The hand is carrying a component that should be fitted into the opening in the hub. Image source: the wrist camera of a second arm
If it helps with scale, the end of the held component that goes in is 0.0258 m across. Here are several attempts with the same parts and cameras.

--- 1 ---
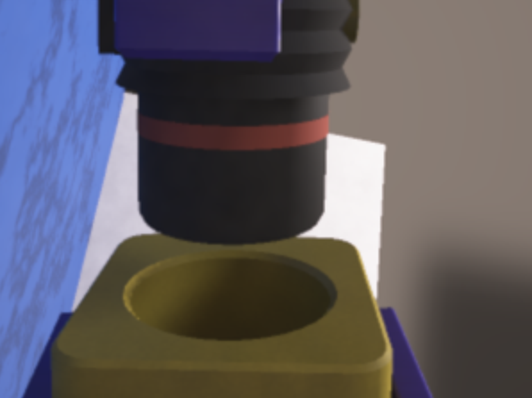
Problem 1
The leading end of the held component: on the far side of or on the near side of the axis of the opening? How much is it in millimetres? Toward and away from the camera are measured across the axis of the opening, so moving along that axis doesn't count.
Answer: 0.0 mm

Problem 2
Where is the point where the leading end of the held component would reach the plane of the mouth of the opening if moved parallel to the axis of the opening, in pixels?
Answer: (231, 288)

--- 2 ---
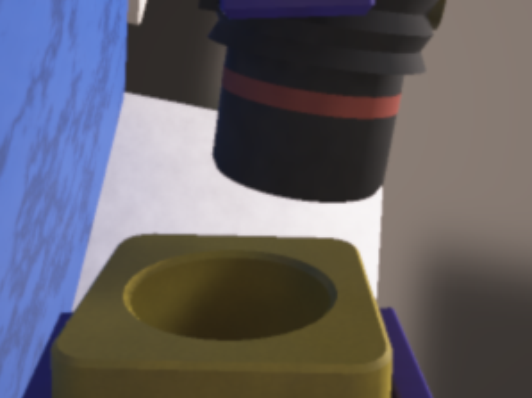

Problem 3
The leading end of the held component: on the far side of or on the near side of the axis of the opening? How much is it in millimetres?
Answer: 7.3 mm to the far side

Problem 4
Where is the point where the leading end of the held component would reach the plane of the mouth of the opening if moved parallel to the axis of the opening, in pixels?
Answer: (293, 269)

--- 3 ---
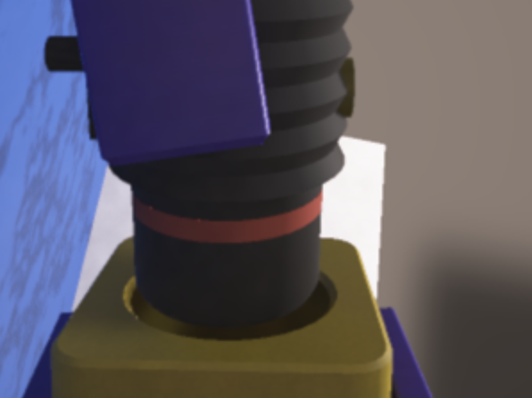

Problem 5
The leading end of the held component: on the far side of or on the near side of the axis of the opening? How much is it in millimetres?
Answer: 0.1 mm to the far side

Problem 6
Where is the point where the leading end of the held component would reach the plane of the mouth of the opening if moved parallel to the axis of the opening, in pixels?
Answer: (227, 288)

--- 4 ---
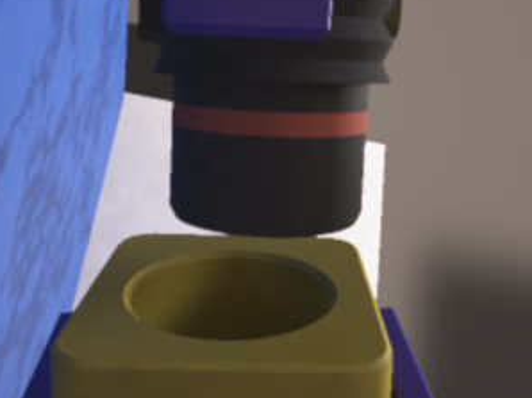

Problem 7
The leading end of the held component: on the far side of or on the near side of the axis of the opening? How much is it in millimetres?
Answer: 3.1 mm to the near side

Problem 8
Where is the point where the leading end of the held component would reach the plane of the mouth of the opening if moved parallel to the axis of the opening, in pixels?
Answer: (263, 298)

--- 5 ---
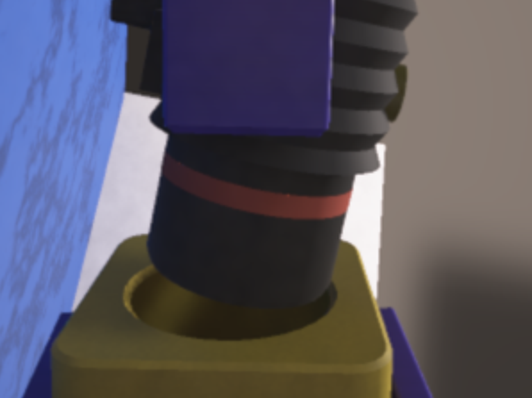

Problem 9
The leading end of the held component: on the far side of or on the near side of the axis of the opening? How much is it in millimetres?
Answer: 1.8 mm to the near side

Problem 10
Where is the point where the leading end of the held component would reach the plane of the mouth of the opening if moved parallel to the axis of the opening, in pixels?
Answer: (237, 293)

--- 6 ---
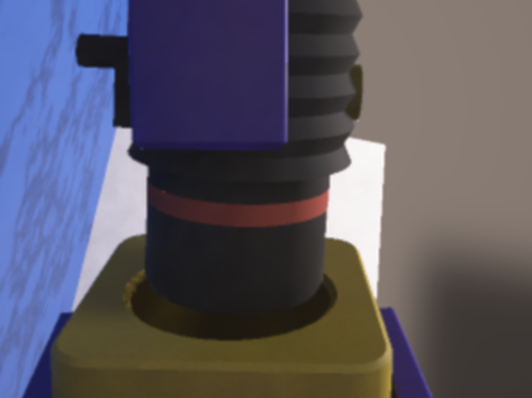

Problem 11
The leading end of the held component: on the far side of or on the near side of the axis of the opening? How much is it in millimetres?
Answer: 2.6 mm to the far side

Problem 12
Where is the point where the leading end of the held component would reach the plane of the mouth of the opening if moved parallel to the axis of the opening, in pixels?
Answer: (234, 280)

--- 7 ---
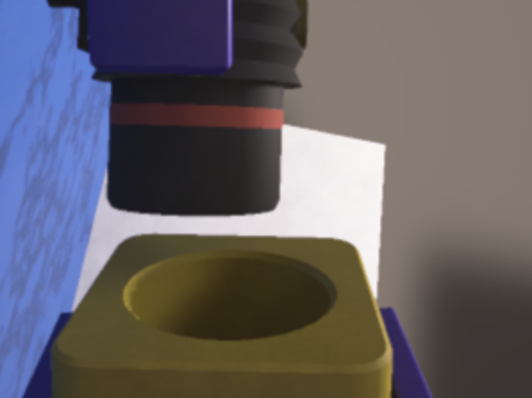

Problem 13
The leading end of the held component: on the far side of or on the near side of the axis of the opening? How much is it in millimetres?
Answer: 7.7 mm to the far side

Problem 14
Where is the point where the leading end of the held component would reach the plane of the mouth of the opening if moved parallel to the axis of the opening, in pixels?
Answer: (193, 267)

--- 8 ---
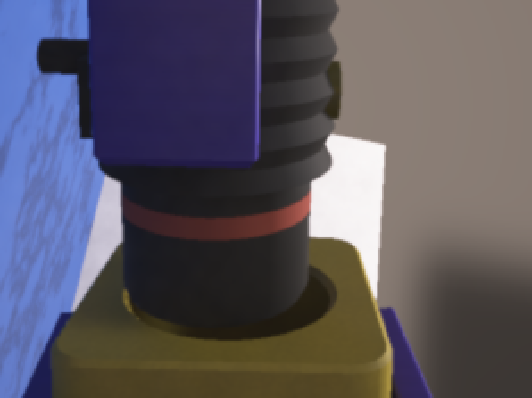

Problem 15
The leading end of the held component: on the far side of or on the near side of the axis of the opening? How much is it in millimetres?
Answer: 0.2 mm to the far side

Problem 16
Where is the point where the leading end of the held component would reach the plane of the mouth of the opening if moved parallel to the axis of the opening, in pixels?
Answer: (216, 288)
